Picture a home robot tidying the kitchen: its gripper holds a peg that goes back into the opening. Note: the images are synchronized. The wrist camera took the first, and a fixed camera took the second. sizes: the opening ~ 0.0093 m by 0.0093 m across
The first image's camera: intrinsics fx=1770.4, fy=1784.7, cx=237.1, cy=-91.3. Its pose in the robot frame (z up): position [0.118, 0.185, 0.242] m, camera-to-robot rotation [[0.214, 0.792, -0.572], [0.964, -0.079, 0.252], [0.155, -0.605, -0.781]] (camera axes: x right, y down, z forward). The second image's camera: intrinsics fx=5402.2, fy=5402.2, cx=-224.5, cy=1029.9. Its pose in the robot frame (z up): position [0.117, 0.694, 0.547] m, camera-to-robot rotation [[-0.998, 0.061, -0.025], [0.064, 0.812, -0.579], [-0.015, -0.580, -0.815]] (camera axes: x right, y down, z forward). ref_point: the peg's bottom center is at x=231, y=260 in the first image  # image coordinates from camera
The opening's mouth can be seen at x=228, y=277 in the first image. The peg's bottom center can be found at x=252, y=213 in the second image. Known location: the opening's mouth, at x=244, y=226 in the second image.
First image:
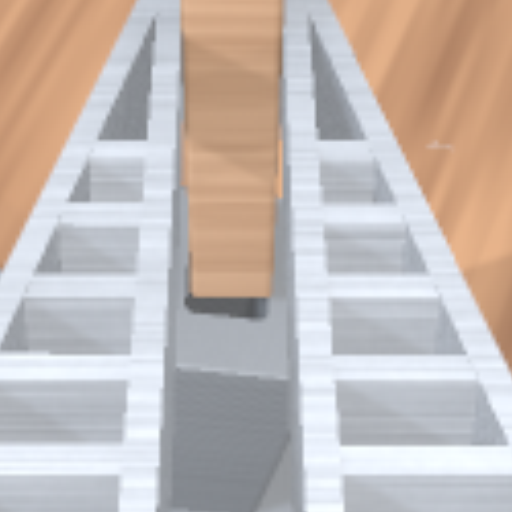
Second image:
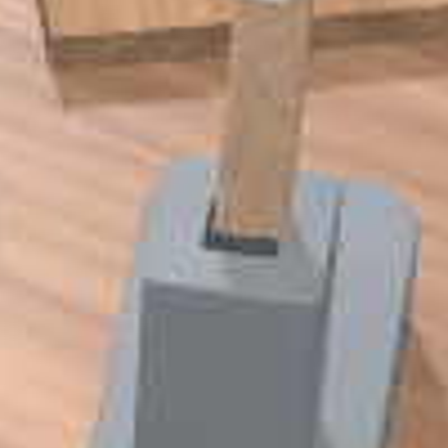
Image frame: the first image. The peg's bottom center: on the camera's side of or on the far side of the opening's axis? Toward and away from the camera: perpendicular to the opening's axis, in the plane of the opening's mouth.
far side

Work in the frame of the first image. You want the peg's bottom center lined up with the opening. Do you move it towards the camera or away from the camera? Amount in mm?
1 mm towards

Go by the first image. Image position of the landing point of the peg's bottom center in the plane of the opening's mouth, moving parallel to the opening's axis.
x=228, y=270

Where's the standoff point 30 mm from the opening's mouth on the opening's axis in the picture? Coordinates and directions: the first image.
x=273, y=142

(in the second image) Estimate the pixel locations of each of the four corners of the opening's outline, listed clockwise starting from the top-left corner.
x=212, y=194, x=287, y=204, x=276, y=259, x=200, y=248

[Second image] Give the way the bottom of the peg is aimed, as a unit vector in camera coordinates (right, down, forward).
[-0.02, 0.69, 0.72]

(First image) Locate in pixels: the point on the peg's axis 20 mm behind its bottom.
x=232, y=167

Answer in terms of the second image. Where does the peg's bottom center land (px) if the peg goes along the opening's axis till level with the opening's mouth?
x=251, y=227

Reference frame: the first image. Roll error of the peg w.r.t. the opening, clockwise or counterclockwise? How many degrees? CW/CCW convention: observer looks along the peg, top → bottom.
3° counterclockwise

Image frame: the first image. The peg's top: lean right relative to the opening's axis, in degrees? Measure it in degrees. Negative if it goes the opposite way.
-9

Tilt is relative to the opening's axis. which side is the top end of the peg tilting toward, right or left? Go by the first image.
left

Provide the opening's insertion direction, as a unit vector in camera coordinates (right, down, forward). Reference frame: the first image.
[-0.15, 0.61, 0.78]

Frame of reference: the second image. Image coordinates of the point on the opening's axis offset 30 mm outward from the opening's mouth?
x=258, y=49

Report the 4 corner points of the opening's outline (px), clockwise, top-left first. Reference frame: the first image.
x=189, y=235, x=270, y=244, x=267, y=321, x=184, y=311

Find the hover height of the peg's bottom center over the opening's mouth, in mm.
2
